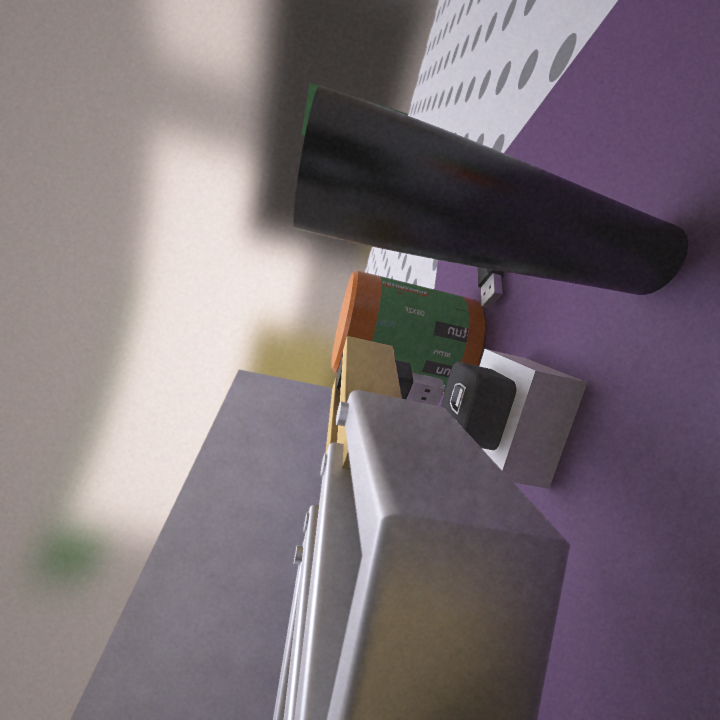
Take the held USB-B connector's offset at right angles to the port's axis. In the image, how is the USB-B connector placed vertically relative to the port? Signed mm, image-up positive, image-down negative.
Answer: +0.8 mm

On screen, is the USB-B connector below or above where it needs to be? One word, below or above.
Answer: above

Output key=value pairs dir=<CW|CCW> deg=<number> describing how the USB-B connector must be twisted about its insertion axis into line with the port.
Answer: dir=CCW deg=23

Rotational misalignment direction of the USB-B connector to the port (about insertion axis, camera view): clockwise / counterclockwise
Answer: clockwise

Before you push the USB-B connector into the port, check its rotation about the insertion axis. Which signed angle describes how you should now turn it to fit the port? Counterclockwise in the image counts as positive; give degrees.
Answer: +23°
